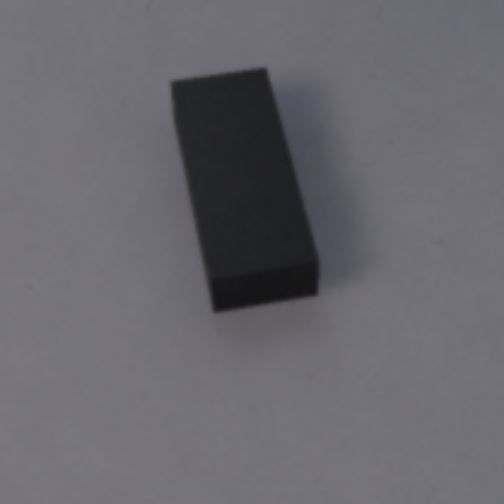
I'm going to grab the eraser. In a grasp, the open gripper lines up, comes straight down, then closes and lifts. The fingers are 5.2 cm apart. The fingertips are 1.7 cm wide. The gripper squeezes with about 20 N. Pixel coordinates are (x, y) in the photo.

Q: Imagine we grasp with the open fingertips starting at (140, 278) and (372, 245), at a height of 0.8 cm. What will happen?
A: It's held firmly, and lifts cleanly.
